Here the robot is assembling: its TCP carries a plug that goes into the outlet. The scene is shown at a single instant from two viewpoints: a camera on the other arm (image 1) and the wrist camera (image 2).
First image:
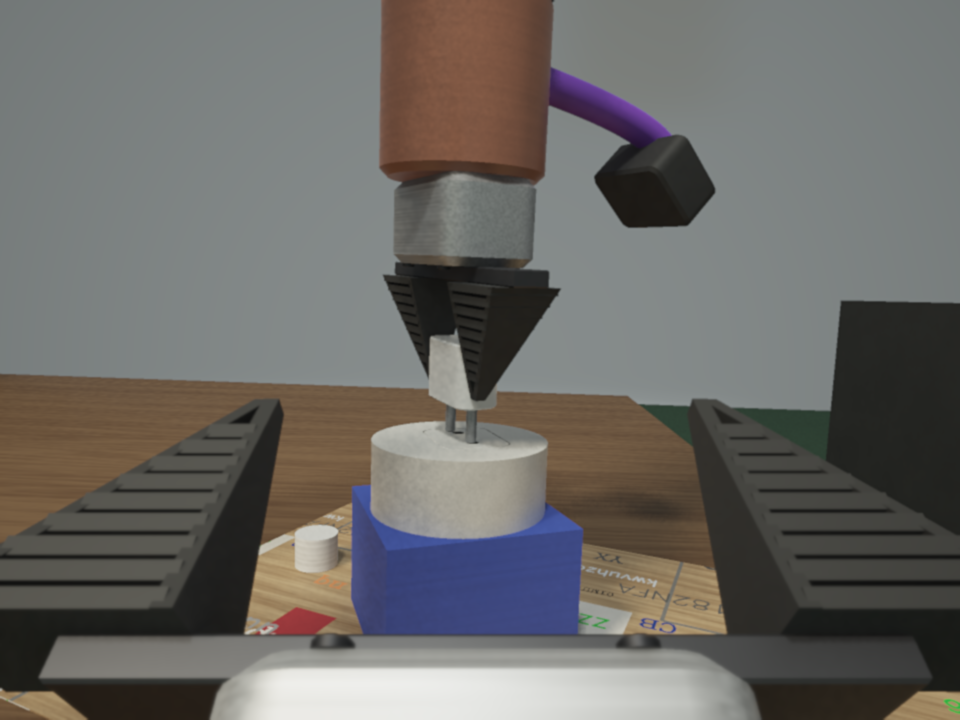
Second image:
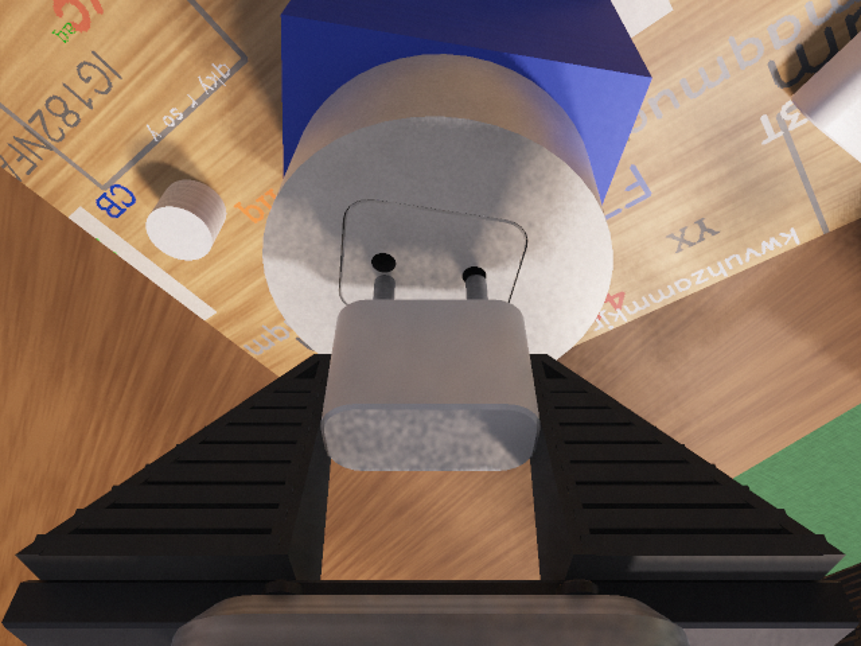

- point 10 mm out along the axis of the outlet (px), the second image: (426, 301)
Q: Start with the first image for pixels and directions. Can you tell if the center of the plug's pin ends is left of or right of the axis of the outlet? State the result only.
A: left
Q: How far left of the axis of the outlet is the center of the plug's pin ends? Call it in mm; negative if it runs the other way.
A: 2
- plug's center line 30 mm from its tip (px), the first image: (462, 365)
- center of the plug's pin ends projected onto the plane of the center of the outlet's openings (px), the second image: (430, 279)
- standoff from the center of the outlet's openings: 1 mm
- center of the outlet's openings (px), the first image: (465, 437)
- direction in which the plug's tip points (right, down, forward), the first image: [-0.04, 0.99, 0.16]
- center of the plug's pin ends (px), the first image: (460, 436)
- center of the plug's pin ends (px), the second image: (430, 281)
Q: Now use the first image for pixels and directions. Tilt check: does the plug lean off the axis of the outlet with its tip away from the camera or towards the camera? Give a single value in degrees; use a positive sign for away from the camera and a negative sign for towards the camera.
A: 3
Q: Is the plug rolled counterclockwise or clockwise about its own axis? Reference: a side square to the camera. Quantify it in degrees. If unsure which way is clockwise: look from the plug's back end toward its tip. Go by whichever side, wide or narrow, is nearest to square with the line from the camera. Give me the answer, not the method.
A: counterclockwise, 27 deg
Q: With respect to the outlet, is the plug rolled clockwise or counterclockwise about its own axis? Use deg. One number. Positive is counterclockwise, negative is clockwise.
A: 8
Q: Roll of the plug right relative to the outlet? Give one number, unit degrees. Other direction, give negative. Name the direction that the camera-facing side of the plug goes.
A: 8
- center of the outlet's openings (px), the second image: (429, 269)
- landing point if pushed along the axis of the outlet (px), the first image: (460, 438)
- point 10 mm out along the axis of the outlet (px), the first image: (465, 414)
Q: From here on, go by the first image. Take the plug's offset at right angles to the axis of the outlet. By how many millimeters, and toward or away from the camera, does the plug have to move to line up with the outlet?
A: 1 mm away from the camera.
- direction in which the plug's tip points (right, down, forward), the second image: [0.00, -0.70, 0.72]
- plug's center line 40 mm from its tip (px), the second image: (430, 440)
